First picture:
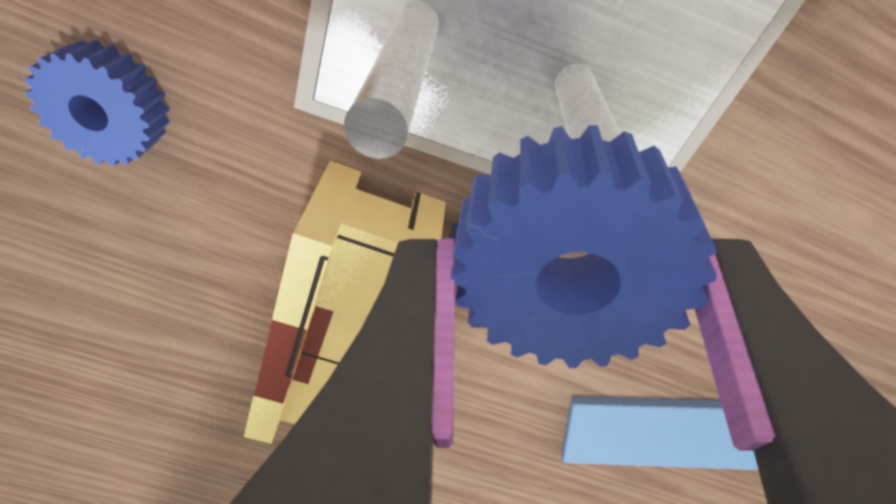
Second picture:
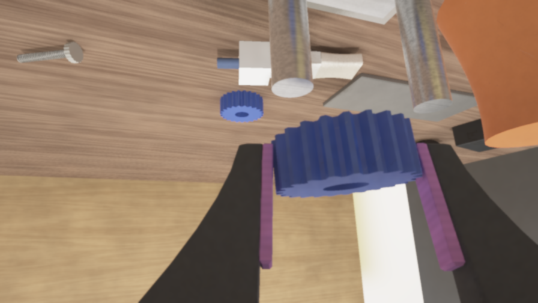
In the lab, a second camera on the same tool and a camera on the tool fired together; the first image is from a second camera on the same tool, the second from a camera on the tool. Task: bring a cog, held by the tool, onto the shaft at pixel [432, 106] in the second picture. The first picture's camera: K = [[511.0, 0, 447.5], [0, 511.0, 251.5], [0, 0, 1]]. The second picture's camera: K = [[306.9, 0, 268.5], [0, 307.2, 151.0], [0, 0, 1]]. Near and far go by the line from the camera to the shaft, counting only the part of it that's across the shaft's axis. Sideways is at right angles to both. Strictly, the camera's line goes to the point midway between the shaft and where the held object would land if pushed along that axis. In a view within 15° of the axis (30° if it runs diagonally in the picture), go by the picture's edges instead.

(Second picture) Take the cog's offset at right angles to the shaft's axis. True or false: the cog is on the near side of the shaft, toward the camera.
True
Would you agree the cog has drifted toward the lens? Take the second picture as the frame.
Yes
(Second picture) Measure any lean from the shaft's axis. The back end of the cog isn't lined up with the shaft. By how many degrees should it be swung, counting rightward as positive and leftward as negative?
-3°
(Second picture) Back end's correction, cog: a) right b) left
b
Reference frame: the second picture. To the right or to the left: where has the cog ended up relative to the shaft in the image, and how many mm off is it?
To the left, 21.6 mm
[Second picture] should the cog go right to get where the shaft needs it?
yes
